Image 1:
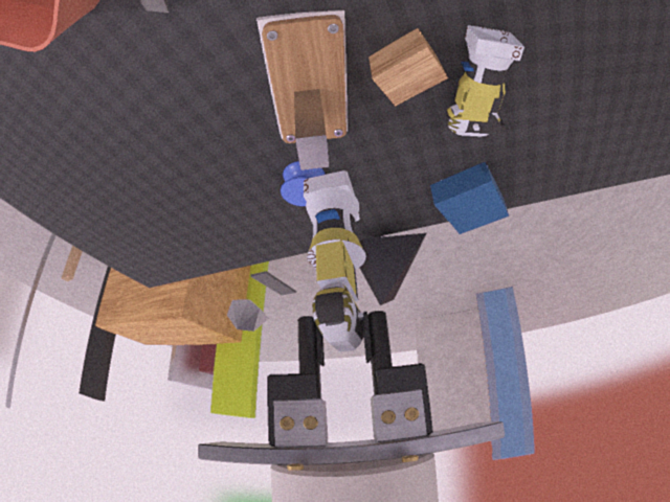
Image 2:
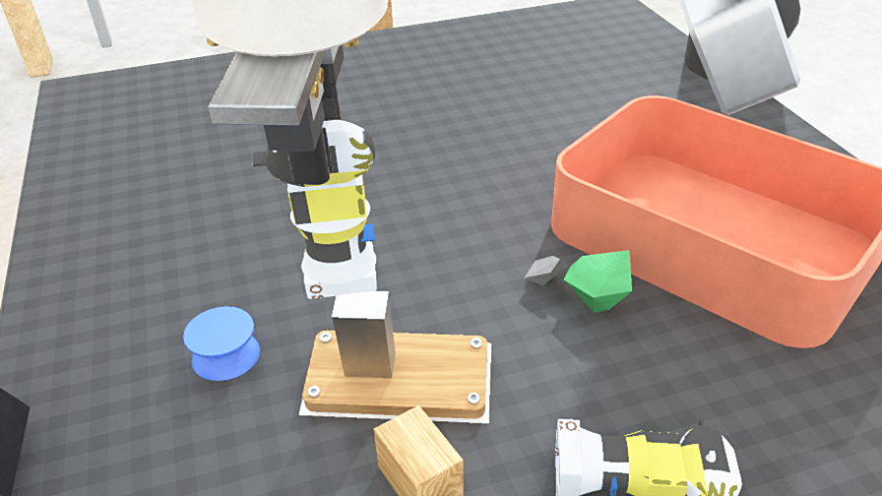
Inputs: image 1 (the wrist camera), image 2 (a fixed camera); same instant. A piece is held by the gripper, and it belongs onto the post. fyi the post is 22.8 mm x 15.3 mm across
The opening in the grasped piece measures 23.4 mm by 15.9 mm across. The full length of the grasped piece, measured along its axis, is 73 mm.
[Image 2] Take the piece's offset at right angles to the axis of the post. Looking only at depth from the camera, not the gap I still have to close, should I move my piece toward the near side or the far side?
Toward the far side.
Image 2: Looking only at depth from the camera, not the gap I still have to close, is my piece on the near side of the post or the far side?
It's on the near side.
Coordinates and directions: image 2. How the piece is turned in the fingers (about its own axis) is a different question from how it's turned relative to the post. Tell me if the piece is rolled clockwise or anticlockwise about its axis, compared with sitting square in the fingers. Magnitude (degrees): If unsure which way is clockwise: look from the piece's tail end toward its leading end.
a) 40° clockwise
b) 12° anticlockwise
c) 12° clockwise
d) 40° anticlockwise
b
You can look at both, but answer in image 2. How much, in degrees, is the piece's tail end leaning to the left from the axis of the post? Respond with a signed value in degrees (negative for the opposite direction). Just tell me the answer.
-1
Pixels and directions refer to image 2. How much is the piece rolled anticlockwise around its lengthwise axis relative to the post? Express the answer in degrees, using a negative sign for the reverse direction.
+12
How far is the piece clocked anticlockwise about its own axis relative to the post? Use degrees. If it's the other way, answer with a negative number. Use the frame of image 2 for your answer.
+12
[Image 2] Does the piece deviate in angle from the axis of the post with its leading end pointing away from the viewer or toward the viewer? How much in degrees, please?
toward, 2°
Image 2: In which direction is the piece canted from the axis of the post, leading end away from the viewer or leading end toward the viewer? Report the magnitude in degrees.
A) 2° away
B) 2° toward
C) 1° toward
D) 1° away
B
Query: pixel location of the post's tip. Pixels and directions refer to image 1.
(312, 153)
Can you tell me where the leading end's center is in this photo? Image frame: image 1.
(332, 193)
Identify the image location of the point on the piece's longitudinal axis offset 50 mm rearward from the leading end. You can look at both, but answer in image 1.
(339, 290)
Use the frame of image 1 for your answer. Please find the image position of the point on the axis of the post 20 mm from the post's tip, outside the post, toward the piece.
(315, 181)
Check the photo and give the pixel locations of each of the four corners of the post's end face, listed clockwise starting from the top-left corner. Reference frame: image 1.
(295, 138), (326, 135), (328, 166), (301, 170)
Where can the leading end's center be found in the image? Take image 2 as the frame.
(341, 277)
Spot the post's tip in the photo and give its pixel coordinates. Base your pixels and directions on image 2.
(360, 304)
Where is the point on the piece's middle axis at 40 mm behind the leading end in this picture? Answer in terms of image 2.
(328, 202)
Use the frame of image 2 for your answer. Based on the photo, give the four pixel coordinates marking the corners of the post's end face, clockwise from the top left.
(337, 290), (388, 291), (384, 318), (331, 316)
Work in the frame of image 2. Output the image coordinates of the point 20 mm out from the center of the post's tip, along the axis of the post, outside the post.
(355, 273)
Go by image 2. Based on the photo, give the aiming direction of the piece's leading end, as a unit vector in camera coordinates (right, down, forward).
[0.03, 0.72, 0.69]
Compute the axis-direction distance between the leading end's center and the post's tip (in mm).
25.2 mm
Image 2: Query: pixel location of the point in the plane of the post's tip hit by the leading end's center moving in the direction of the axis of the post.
(348, 316)
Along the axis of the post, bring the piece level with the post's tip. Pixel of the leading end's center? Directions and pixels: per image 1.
(327, 157)
